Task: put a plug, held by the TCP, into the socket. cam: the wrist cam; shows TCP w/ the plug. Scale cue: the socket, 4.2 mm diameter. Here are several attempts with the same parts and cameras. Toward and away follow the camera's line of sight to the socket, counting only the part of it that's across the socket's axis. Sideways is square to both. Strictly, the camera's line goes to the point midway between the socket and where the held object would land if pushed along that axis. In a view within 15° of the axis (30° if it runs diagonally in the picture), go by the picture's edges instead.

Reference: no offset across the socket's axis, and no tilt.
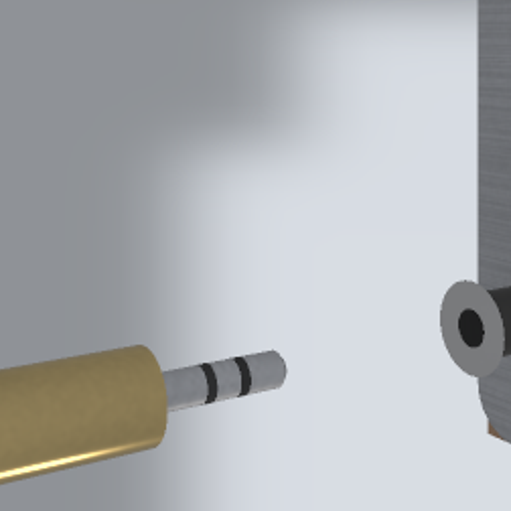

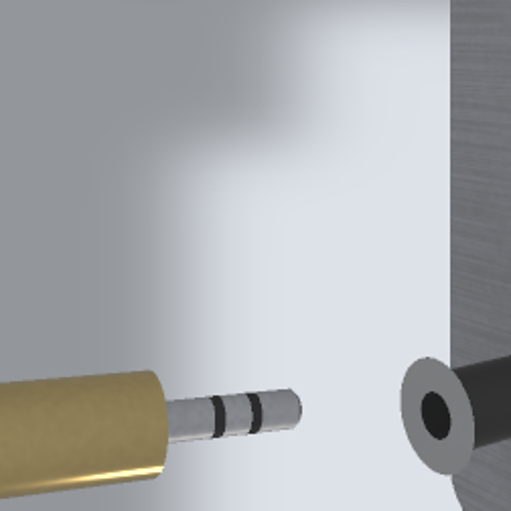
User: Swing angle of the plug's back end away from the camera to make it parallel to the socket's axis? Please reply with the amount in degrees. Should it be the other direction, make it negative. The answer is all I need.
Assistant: -4.5
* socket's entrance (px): (436, 415)
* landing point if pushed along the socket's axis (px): (374, 389)
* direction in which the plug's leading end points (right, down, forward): [0.88, 0.07, 0.47]

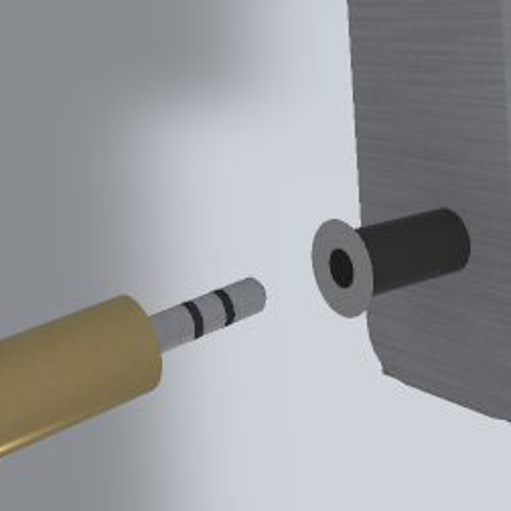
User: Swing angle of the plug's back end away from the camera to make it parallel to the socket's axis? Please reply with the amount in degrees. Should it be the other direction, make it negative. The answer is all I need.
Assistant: 1.2
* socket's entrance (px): (341, 268)
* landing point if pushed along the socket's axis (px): (341, 270)
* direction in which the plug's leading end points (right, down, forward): [0.75, -0.17, 0.64]

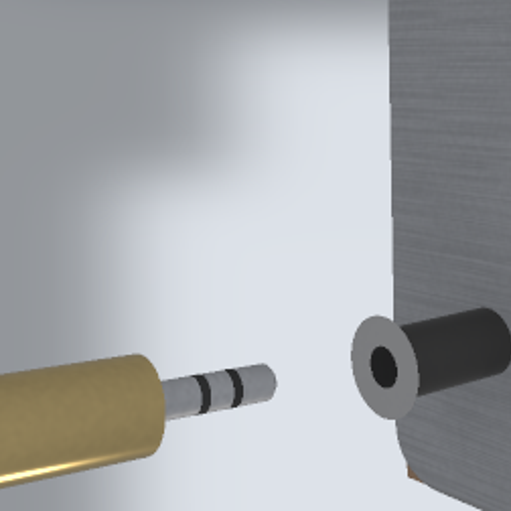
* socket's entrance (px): (383, 367)
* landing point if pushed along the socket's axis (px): (357, 360)
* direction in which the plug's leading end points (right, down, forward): [0.78, 0.05, 0.62]

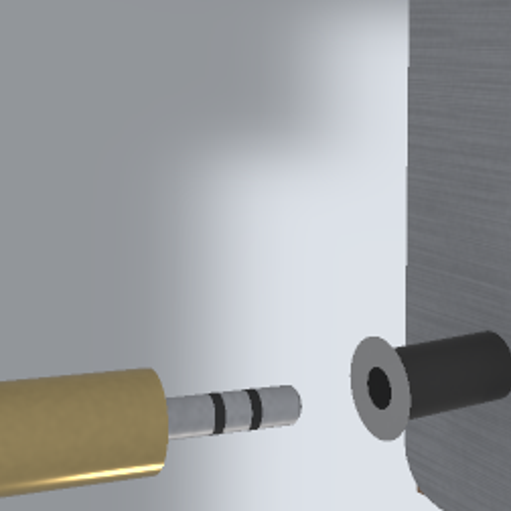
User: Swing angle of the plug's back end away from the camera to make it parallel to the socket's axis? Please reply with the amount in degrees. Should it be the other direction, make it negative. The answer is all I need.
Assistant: -3.7
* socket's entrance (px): (379, 388)
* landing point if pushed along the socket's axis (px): (400, 382)
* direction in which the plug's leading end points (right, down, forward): [0.88, 0.06, 0.48]
